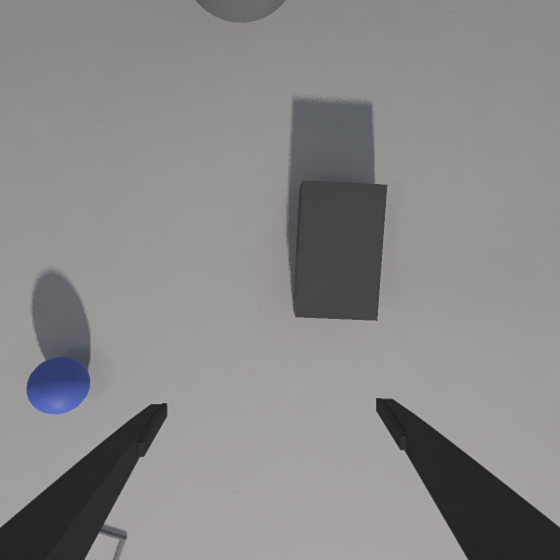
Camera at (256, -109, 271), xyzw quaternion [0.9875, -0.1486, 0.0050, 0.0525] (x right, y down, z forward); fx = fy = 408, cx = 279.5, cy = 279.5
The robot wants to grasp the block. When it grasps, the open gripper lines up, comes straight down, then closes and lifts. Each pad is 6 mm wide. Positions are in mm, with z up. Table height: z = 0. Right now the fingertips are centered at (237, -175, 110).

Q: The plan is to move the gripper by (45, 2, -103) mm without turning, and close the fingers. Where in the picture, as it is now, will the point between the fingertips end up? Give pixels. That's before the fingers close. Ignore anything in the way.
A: (335, 319)

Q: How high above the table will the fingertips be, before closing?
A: 7 mm

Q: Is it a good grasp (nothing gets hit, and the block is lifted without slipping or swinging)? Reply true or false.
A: false

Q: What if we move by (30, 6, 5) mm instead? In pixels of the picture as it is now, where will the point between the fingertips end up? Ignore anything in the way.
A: (341, 375)

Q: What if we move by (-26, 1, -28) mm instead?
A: (219, 395)

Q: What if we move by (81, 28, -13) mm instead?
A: (431, 279)

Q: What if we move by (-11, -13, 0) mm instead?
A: (255, 443)
